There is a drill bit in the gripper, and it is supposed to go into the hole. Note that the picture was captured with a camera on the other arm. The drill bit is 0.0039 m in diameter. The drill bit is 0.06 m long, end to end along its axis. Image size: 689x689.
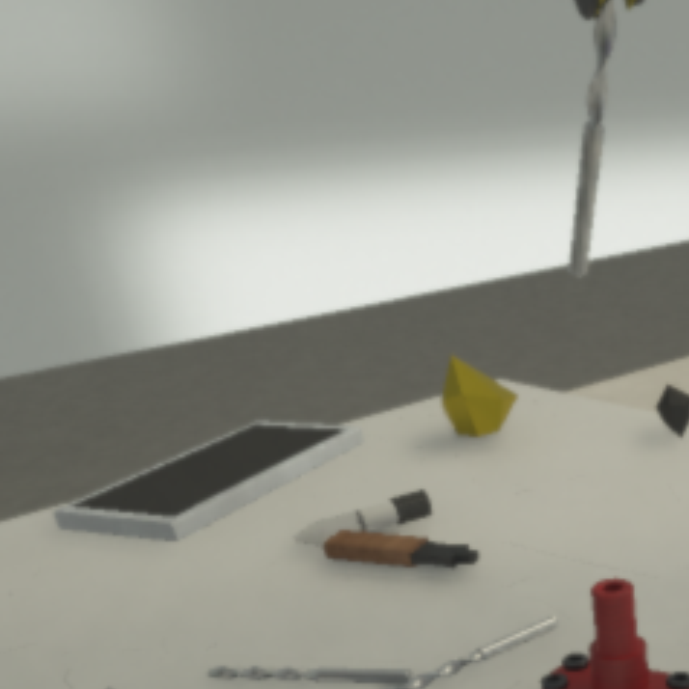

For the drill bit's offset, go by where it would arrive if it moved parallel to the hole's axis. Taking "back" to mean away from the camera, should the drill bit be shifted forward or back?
forward
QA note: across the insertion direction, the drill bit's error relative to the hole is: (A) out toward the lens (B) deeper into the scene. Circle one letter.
B
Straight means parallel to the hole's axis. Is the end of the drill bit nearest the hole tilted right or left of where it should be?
left
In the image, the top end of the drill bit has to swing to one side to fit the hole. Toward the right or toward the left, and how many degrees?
Toward the left, 12°
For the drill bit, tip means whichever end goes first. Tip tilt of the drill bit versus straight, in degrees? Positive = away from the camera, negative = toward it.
+14°
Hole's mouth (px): [612, 586]
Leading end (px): [577, 272]
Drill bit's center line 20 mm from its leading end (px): [589, 164]
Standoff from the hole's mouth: 67.7 mm
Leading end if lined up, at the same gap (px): [584, 274]
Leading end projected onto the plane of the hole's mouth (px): [605, 580]
